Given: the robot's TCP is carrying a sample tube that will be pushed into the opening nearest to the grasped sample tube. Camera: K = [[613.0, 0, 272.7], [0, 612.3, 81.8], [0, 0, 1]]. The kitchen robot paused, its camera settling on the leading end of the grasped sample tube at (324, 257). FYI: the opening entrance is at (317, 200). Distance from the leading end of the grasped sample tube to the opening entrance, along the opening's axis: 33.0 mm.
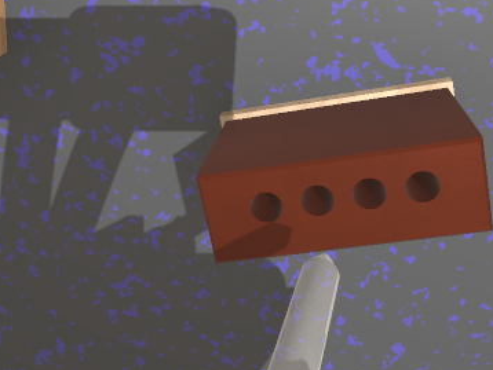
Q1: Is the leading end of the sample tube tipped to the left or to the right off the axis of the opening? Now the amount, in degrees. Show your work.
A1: Leading end at (324, 257)
30 mm back along its center line: (305, 329)
If it were straight, that would be at (323, 332)
The difference has a component of 18.3 px to the left
At about 4.82 px/mm, that's 18.3 / 4.82 = 3.8 mm
Its back end leans asin(3.8 / 30) = 7° that way, so its leading end points to the right
Answer: 7° right
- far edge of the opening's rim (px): (316, 215)
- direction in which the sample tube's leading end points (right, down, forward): [0.22, -0.23, 0.95]
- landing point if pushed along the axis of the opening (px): (325, 201)
